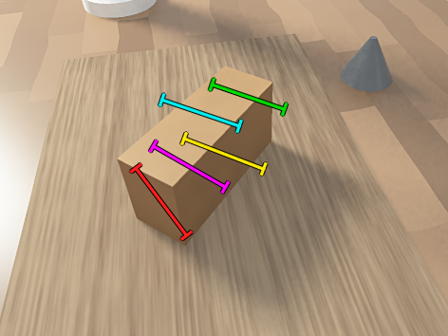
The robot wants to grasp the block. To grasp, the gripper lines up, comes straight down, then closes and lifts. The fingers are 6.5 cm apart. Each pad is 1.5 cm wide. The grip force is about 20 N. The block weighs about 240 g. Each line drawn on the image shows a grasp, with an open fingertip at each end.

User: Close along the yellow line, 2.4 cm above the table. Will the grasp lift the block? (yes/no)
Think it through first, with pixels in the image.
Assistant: Open fingertips: [184, 138] and [263, 169]
Way in: clear.
The fingers overlap it by 3.4 cm from their tips.
Width at the pads: 4.1 cm
Once gripped, the pads press on it head-on.
Weight: about 240 g
Center of mass: [206, 148], 0.5 cm horizontally from the middle of where it's gripped
The pads can hold that.
Answer: yes
